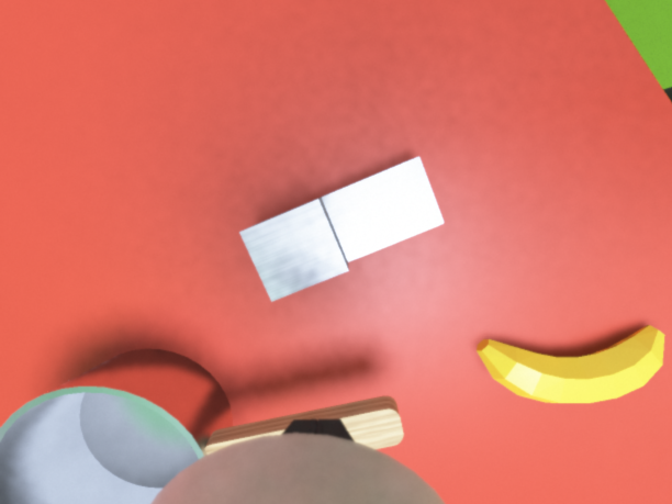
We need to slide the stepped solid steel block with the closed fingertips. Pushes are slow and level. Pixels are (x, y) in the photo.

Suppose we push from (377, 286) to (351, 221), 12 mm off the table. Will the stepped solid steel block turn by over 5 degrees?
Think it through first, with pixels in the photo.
In the photo, it goes mostly up.
The center of mass is at (328, 232).
The push's line passes right of the center of mass.
Pushing up, right of the center of mass, turns it counterclockwise.
Answer: Yes.
